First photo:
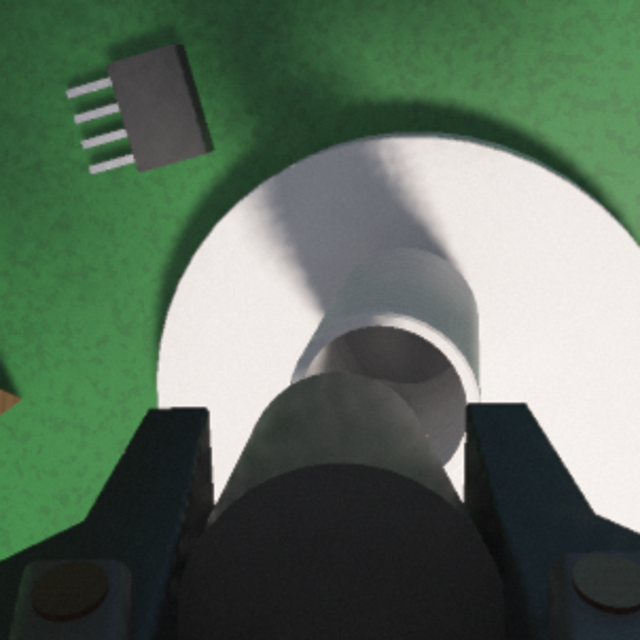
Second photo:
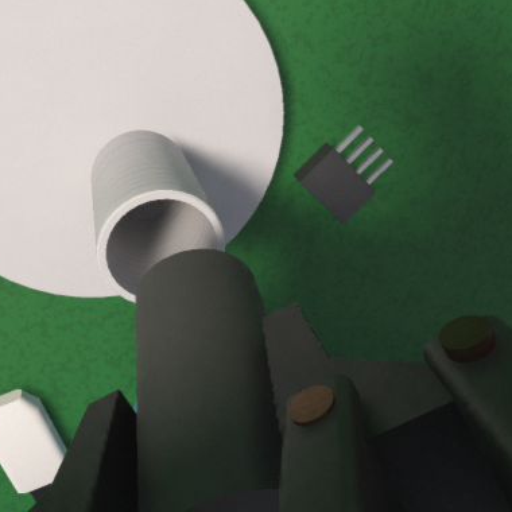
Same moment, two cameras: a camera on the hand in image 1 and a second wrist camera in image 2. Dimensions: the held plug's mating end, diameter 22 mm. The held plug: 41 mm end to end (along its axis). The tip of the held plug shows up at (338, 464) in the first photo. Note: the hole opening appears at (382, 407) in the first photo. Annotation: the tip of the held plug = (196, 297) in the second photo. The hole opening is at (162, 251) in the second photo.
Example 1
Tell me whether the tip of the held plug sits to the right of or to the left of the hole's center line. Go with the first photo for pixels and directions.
Left
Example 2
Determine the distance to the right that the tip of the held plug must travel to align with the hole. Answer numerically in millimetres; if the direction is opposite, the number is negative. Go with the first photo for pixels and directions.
3
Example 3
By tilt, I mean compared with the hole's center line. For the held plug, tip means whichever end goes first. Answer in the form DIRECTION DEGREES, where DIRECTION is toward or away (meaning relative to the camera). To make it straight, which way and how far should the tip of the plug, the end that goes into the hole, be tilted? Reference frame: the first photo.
toward 10
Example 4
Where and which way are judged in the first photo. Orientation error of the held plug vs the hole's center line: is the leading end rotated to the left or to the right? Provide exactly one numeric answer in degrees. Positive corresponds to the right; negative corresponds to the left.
-6
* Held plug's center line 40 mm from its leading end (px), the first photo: (340, 625)
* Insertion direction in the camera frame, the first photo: [0.15, -0.10, 0.98]
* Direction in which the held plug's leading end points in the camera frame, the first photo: [0.01, 0.04, 1.00]
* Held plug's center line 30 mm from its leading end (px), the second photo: (226, 457)
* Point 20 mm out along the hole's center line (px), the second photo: (178, 304)
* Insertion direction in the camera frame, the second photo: [-0.21, -0.35, 0.91]
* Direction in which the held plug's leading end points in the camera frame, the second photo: [-0.15, -0.53, 0.83]
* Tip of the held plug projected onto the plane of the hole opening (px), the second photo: (178, 245)
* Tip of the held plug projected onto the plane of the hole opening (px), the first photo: (359, 401)
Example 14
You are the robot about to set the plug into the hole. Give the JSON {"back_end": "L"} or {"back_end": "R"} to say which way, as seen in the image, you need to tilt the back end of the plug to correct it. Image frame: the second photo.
{"back_end": "R"}
